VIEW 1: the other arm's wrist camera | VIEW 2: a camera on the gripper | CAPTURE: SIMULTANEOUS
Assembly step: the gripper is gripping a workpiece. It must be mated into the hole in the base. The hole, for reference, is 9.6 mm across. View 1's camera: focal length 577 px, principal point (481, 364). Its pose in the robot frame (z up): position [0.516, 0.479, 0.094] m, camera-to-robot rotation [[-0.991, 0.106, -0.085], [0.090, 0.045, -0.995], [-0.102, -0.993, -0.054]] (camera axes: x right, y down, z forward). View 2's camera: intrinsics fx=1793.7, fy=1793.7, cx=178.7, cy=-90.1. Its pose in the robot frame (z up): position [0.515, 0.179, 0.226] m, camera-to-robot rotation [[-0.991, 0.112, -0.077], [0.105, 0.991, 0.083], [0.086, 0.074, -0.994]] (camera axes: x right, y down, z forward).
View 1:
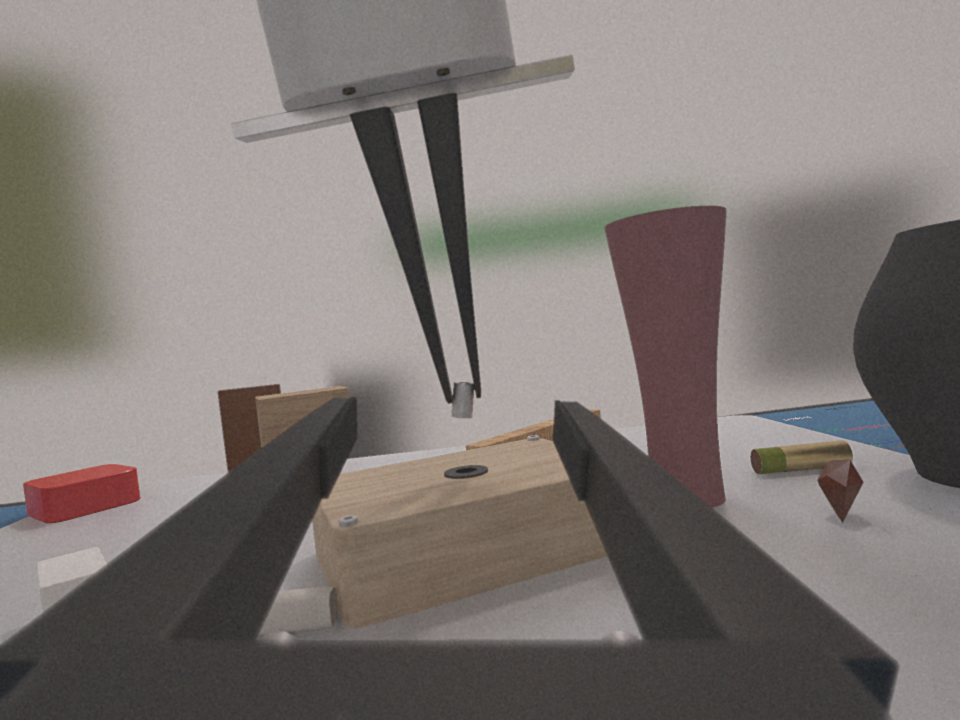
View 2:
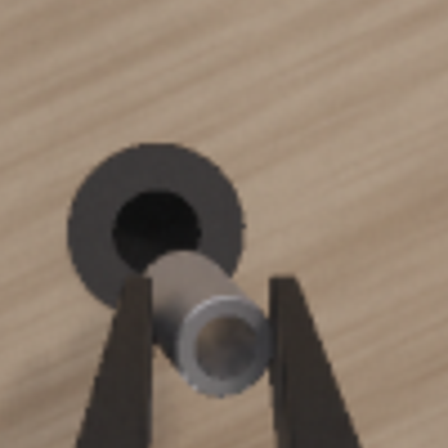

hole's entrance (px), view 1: (466, 470)
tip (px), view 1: (461, 416)
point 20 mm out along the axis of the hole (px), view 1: (461, 425)
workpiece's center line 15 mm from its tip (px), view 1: (464, 382)
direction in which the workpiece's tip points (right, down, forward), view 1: [-0.07, 1.00, 0.06]
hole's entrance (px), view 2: (156, 233)
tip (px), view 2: (181, 298)
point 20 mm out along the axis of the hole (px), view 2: (171, 284)
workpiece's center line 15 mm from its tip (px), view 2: (225, 347)
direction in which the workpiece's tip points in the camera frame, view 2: [-0.26, -0.08, 0.96]
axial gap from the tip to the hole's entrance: 0.024 m
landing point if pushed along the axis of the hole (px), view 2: (162, 235)
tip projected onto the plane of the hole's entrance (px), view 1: (467, 470)
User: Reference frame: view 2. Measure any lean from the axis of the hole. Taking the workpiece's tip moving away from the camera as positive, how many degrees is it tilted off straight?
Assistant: -3°
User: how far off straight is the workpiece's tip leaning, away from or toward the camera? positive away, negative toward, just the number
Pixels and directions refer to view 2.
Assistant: -3°
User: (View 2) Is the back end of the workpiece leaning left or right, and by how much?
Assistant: Right, 10°
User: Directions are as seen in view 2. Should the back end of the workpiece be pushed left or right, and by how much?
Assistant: Left, 10°
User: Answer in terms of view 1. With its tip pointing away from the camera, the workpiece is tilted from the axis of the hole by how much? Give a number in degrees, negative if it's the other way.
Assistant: 1
